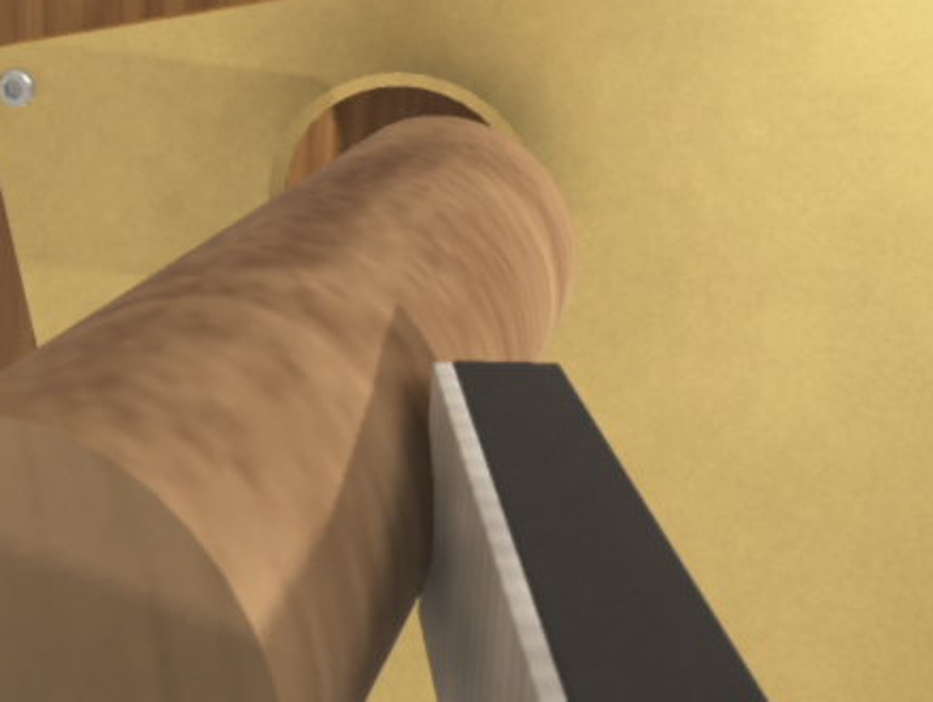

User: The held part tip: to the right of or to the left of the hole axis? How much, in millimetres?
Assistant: Right, 5.3 mm
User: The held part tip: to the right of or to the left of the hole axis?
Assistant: Right
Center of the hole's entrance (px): [401, 202]
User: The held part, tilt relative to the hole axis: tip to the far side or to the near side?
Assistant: Far side
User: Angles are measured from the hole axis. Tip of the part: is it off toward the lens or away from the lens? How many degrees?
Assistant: Away from the lens, 5°
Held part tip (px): [446, 240]
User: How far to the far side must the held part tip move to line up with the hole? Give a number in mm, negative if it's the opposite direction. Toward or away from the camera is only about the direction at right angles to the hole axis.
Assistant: 1.1
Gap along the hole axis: 13.3 mm
